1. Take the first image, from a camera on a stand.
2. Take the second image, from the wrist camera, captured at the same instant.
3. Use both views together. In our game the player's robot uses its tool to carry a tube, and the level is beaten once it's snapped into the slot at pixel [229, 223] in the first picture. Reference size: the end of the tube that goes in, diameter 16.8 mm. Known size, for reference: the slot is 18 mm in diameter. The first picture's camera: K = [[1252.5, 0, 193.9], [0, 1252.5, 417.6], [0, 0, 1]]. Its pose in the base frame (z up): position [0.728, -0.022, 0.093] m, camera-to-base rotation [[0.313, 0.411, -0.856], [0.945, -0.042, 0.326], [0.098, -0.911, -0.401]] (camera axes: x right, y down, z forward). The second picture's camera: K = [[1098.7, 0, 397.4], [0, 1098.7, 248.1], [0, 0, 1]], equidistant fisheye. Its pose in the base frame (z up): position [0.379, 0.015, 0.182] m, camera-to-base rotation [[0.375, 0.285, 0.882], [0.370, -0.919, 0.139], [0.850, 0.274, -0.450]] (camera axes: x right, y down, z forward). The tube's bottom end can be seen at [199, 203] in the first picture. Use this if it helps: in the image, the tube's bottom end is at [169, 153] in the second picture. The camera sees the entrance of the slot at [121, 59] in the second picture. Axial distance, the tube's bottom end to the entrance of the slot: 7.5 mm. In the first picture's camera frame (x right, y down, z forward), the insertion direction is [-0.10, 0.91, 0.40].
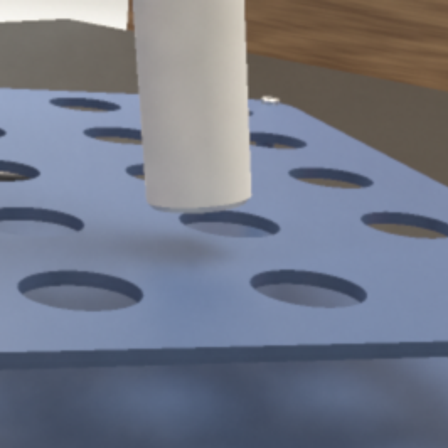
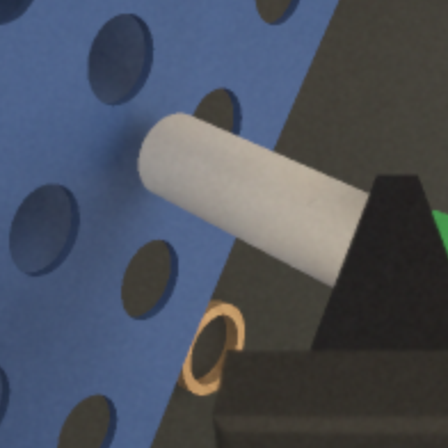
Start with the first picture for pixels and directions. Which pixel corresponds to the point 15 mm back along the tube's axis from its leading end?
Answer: [193, 107]
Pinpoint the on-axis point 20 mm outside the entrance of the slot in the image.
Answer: [242, 108]
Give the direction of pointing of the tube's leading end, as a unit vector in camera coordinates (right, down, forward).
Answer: [0.05, 0.94, 0.34]
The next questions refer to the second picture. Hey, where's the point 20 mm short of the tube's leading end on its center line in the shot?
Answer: [236, 185]
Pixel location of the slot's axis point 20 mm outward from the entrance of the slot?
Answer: [199, 79]
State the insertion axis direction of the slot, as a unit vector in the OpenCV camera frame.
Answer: [-0.85, -0.27, 0.45]
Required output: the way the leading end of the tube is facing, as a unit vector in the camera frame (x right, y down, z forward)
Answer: [-0.75, -0.35, 0.56]
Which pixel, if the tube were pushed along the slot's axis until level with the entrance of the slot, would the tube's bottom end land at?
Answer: [142, 144]
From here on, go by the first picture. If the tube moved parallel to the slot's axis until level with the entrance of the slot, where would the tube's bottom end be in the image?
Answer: [194, 249]
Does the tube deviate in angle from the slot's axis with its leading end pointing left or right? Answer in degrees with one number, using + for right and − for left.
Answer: 9
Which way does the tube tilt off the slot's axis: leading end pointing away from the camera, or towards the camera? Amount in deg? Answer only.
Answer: 3° towards
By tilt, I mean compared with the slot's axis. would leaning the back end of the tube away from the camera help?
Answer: no
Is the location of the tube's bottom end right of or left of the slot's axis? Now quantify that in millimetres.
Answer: 5.4 mm left
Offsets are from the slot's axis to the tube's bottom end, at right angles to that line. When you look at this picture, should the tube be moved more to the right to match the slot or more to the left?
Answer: right
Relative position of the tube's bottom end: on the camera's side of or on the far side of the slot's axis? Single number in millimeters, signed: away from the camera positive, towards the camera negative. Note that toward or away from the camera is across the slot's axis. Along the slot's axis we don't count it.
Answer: -18.7
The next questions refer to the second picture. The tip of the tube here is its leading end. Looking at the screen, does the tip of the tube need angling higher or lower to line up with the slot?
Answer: Lower
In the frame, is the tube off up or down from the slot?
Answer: down
